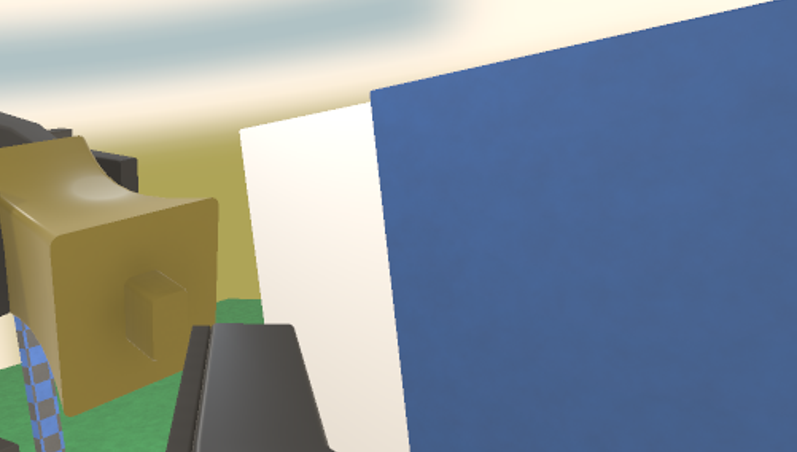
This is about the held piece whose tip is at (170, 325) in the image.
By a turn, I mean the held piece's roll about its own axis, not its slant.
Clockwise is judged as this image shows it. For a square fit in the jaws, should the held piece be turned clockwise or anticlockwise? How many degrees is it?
Clockwise, 5°
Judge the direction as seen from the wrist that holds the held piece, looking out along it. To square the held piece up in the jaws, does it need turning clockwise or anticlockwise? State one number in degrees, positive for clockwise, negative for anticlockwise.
-5
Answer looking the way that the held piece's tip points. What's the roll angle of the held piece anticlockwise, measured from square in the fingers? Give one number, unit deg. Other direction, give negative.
-5
